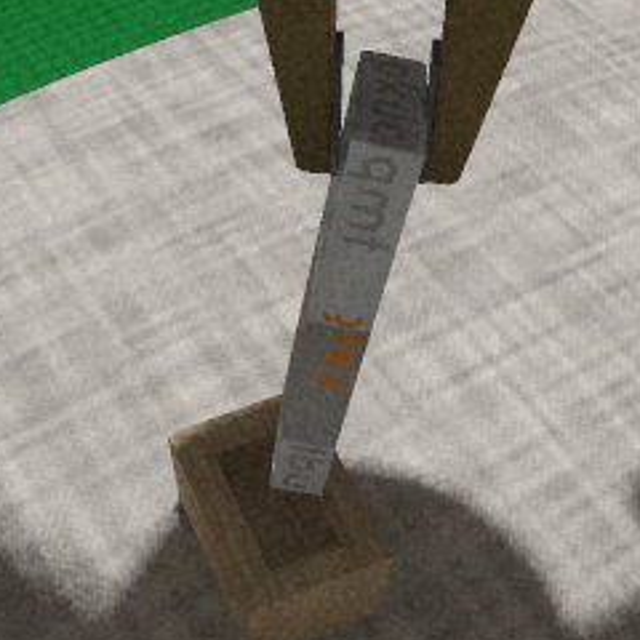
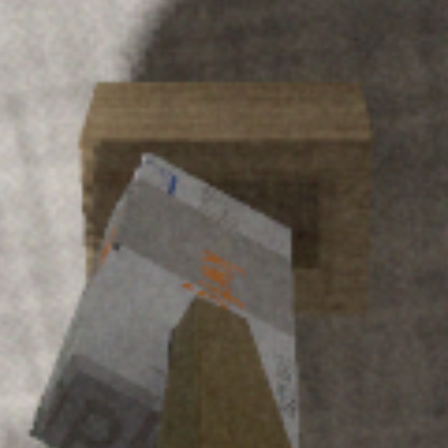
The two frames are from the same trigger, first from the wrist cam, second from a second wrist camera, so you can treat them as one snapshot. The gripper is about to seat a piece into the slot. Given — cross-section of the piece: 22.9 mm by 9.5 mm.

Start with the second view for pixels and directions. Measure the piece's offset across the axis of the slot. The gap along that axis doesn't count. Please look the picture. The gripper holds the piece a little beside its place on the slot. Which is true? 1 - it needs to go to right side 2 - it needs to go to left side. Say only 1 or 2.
1

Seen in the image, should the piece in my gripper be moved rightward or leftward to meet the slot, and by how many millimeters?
Rightward, 3.5 mm

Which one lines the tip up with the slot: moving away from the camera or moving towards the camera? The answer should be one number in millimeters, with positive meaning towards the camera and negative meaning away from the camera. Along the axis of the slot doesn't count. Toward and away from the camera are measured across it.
-6.2

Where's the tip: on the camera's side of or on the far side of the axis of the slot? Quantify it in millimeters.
Camera's side, 6.2 mm

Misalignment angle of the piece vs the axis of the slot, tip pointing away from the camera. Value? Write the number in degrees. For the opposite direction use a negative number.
9

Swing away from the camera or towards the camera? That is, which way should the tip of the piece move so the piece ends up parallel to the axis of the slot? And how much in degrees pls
Towards, 9 degrees

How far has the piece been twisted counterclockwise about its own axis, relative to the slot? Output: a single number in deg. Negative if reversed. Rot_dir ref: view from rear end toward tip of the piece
-30

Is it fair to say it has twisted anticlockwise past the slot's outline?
No
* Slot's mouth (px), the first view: (276, 492)
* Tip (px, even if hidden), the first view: (300, 444)
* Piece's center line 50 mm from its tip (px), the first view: (352, 246)
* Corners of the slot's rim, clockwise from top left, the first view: (213, 449), (282, 424), (341, 538), (269, 566)
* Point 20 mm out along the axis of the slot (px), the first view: (274, 435)
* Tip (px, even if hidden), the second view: (203, 217)
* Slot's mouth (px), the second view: (226, 230)
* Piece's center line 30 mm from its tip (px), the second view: (191, 285)
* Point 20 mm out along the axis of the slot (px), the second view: (223, 295)
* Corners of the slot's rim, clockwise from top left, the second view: (129, 185), (322, 185), (320, 274), (133, 274)
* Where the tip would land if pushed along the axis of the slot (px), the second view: (205, 191)
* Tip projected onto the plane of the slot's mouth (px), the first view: (300, 469)
